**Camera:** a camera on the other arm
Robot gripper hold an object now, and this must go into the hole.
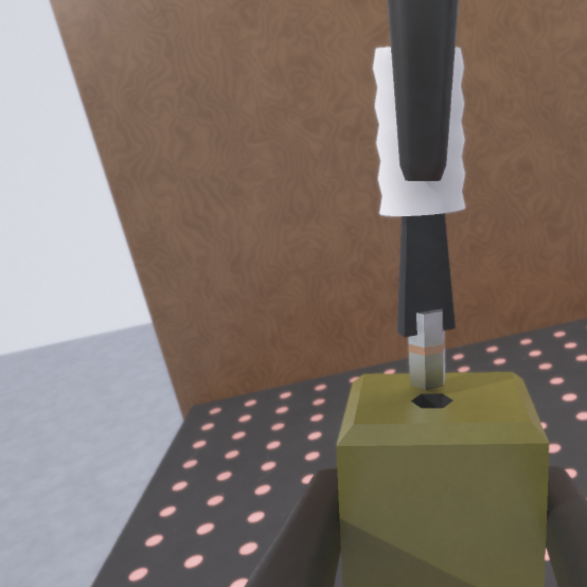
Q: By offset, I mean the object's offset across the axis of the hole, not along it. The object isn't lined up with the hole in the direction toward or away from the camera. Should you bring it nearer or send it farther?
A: Nearer
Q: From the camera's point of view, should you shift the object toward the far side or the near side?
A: The near side
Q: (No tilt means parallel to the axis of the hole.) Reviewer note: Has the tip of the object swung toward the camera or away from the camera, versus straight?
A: The tip has swung 2° away from the camera.
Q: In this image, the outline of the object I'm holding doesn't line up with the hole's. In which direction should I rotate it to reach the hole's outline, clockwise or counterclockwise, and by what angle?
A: Clockwise, 23°.
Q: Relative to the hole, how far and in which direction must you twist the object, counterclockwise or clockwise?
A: Twist it 23° clockwise.
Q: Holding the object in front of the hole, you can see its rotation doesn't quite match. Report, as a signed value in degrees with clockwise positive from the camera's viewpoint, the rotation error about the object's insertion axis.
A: -23 degrees
